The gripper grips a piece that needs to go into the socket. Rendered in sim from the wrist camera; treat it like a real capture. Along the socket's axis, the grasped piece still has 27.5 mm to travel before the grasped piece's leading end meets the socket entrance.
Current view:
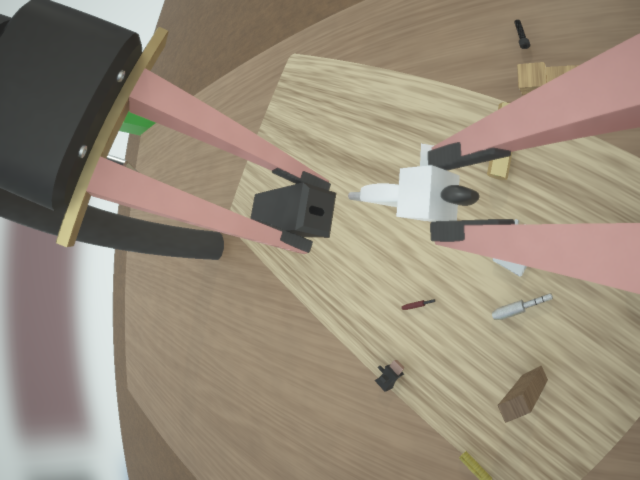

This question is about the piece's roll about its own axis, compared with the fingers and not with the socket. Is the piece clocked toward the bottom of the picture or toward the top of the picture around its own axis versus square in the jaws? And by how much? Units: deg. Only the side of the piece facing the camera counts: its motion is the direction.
up, 5 deg

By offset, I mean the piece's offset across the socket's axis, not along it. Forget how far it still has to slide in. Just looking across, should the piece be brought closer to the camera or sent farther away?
closer

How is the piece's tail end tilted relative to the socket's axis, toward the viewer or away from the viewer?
away

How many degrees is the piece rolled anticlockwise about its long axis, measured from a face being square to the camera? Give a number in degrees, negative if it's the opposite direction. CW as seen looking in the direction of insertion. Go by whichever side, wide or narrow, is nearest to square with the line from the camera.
-8

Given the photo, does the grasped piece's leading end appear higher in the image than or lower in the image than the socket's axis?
higher

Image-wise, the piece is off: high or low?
High

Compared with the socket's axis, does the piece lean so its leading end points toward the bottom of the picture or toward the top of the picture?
up

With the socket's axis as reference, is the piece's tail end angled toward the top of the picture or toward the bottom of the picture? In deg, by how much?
down, 4 deg

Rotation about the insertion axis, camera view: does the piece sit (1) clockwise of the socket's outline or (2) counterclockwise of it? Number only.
2

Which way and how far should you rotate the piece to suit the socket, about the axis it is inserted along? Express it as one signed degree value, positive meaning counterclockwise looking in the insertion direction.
-7°

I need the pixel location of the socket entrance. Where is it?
(316, 211)

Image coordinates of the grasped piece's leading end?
(355, 196)

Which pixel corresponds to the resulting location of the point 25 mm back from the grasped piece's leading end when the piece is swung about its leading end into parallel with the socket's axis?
(399, 191)

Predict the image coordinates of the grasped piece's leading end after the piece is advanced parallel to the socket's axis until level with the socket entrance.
(318, 201)
